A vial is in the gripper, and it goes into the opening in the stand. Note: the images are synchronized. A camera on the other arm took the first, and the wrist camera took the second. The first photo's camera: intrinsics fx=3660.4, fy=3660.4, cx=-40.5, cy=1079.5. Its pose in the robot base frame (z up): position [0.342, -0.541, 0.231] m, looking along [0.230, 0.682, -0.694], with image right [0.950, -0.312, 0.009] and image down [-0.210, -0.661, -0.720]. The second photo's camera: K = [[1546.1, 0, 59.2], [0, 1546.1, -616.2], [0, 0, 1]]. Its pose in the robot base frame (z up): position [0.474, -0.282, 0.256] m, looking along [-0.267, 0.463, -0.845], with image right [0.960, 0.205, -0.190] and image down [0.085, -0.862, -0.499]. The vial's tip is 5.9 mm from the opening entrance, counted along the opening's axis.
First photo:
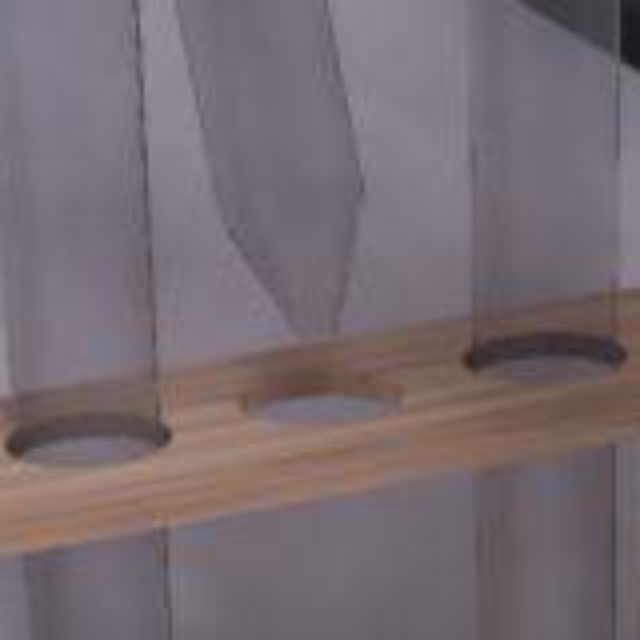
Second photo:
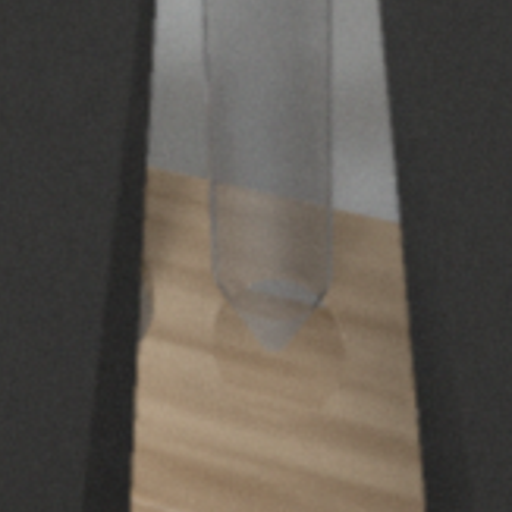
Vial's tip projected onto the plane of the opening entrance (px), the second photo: (275, 353)

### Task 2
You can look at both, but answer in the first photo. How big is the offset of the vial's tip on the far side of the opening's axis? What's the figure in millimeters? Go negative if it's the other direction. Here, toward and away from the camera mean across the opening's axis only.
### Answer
-1
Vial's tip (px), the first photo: (319, 336)
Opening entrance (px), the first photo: (320, 398)
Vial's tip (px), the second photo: (273, 338)

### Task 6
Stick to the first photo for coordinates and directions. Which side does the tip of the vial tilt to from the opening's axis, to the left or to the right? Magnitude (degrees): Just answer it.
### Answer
Right, 10 degrees

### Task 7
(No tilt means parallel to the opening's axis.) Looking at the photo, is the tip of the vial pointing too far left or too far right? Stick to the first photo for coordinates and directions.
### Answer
It's pointing too far right.
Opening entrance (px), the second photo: (278, 344)
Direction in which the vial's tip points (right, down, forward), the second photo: [0.07, 0.92, 0.38]
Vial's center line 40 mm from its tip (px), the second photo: (267, 62)
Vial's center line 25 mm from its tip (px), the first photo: (260, 49)

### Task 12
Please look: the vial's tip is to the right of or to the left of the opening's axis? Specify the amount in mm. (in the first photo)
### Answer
0 mm
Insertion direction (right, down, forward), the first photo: [0.08, 0.87, 0.48]
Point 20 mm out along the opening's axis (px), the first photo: (313, 174)

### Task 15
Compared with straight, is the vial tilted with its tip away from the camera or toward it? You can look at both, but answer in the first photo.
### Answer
It's tilted with its tip toward the camera.

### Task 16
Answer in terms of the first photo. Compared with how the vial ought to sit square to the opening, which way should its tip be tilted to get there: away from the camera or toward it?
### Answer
Away from the camera
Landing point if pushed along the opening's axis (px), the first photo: (321, 401)
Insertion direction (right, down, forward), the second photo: [0.13, 0.72, 0.68]

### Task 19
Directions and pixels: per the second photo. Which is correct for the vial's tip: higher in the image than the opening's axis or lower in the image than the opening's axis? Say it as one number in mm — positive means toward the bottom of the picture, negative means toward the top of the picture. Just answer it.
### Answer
1

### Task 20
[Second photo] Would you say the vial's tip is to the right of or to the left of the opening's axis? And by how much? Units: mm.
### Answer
0 mm
